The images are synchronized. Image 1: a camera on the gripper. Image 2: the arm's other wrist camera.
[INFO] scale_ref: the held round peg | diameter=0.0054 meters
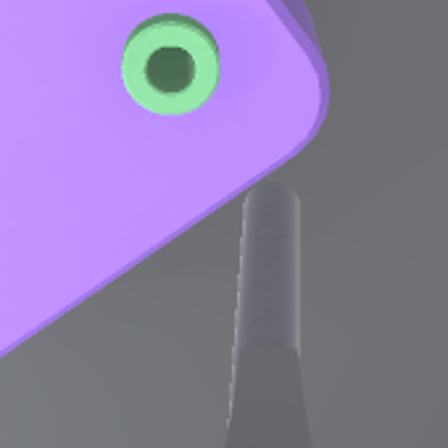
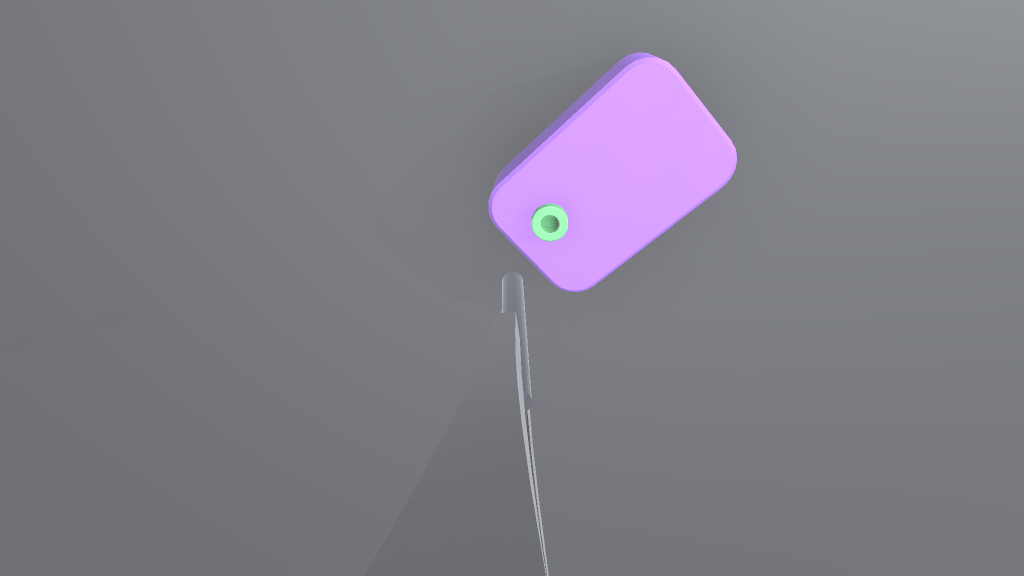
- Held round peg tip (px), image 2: (512, 281)
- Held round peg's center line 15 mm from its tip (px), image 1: (268, 286)
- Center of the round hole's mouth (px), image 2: (549, 224)
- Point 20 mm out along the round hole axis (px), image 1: (173, 135)

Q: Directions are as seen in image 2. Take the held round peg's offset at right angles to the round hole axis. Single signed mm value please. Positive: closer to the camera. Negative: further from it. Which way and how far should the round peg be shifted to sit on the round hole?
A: 2.4

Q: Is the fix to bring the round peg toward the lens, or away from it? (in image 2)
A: Toward the lens, 2.4 mm.
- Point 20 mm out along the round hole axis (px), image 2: (548, 248)
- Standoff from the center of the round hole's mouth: 39.3 mm

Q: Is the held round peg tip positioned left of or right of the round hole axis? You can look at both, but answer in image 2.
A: Left

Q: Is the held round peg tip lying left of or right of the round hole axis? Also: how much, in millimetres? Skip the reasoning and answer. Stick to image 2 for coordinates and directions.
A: 8.8 mm left
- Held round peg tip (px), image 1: (272, 206)
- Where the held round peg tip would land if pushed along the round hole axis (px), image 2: (521, 228)
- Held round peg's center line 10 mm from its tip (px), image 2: (512, 296)
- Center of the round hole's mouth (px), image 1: (171, 70)

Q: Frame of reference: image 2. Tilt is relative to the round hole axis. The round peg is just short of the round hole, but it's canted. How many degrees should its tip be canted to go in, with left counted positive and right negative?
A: -5°

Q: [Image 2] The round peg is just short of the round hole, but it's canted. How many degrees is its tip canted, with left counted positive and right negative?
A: +5°
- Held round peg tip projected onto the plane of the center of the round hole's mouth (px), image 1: (248, 64)
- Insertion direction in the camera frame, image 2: [0.07, -0.44, 0.90]

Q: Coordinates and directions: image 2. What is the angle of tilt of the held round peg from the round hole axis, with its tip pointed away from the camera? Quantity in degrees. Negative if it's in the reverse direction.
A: 4

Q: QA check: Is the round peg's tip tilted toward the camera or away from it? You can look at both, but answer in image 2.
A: The tip is tilted 4° away from the camera.
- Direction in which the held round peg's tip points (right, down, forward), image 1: [0.02, -0.52, 0.86]

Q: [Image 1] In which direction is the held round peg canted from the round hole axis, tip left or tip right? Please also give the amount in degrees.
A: 5° right

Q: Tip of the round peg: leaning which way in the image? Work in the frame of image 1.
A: Right

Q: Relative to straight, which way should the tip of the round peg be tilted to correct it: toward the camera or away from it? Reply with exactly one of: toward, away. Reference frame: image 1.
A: away

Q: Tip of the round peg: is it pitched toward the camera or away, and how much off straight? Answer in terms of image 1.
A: Toward, 2°
